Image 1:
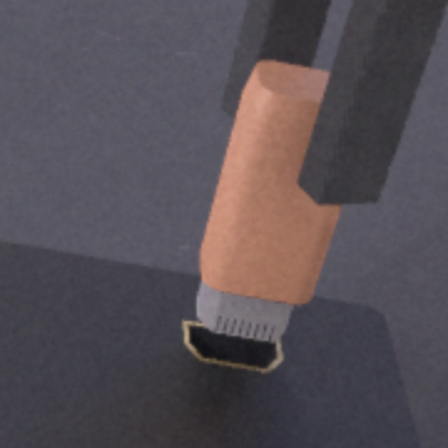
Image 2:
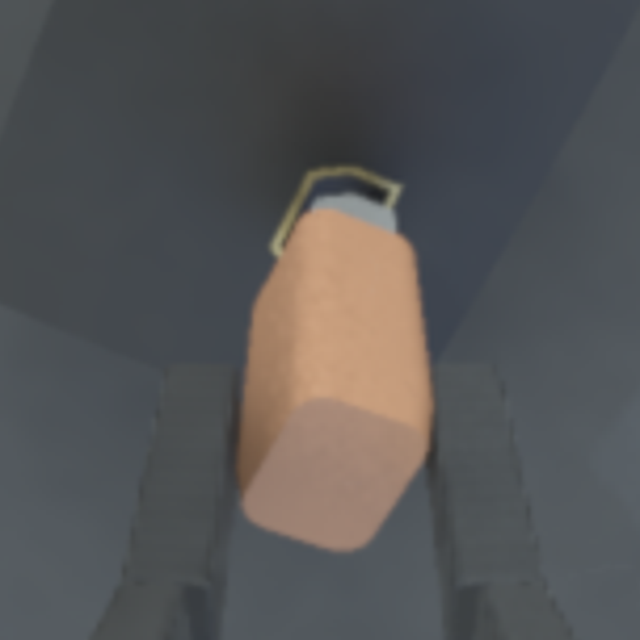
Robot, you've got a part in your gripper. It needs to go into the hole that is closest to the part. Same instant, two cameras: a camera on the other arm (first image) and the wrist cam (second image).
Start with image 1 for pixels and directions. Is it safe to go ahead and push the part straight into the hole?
Yes. It's lined up and straight, so guide it straight in.
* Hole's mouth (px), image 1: (233, 347)
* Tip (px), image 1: (240, 322)
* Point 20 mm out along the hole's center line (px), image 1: (258, 264)
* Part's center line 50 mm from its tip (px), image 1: (309, 92)
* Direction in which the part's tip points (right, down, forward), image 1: [-0.18, 0.82, 0.54]
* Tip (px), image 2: (332, 246)
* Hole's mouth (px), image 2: (331, 226)
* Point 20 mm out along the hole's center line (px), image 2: (331, 296)
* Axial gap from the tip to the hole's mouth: 0.006 m
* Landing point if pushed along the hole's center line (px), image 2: (332, 227)
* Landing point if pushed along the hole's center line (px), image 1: (233, 346)
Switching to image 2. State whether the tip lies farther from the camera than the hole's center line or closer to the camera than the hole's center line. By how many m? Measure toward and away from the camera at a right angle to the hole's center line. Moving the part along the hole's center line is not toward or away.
0.000 m
